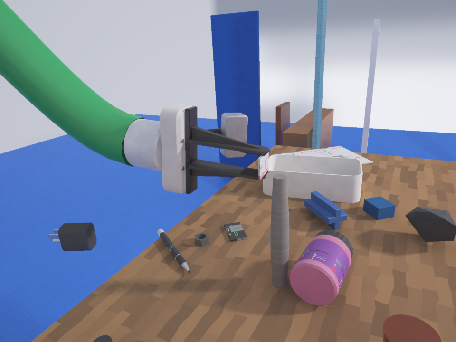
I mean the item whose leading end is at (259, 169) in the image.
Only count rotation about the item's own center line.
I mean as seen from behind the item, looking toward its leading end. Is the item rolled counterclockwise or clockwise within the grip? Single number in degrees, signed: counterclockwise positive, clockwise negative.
-4
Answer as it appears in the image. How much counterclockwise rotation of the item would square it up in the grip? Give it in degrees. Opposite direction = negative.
-4
